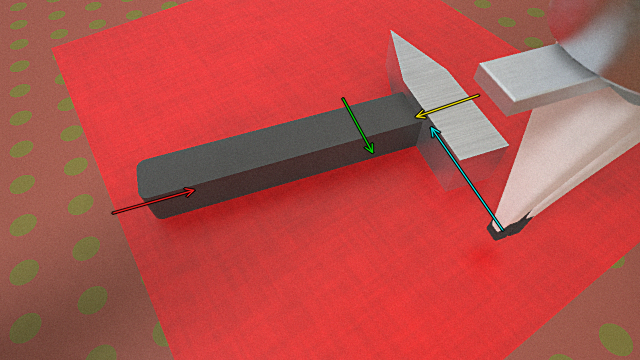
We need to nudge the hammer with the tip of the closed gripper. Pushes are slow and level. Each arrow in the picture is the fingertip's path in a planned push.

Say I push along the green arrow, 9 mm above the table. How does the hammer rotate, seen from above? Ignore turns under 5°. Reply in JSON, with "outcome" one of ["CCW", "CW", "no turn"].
{"outcome": "CCW"}
